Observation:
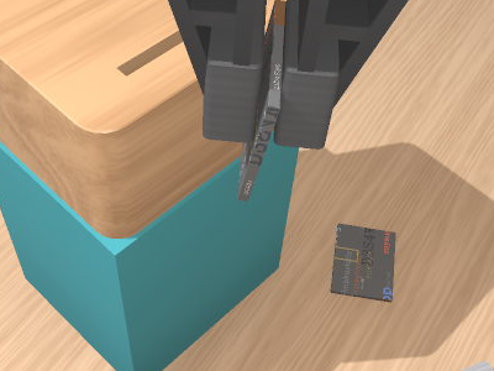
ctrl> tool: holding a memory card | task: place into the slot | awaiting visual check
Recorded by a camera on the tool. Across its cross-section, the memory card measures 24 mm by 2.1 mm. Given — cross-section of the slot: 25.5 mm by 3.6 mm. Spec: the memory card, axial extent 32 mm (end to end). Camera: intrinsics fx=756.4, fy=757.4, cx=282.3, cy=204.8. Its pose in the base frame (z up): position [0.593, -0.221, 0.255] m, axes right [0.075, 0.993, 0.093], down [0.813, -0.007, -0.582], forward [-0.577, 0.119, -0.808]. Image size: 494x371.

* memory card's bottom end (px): (246, 151)
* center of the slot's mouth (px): (163, 46)
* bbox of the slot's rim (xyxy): [116, 18, 208, 76]
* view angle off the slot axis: 47 degrees
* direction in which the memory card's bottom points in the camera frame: [-0.21, 0.48, 0.85]
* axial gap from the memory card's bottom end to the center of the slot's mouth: 2.6 mm
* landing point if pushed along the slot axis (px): (245, 159)
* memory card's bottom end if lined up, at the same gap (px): (163, 37)
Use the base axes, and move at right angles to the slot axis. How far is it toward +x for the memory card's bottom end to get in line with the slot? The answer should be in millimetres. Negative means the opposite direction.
-33.9
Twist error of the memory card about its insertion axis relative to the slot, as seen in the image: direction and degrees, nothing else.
counterclockwise 41°
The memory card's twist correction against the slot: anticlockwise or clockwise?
The twist correction is clockwise.
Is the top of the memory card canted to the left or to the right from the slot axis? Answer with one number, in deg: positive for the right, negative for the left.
6
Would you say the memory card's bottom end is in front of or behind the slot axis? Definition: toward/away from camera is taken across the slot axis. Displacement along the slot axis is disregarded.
in front
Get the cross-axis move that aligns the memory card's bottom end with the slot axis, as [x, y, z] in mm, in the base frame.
[-33.9, -17.6, 0.0]
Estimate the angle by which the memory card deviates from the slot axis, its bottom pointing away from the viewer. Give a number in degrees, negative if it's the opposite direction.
7
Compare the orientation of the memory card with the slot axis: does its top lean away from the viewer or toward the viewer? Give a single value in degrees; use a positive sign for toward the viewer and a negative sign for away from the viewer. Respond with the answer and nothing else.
7
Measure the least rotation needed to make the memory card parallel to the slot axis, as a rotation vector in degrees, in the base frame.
[6, -7, 0]
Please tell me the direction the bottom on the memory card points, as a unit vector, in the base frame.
[-0.12, -0.11, -0.99]
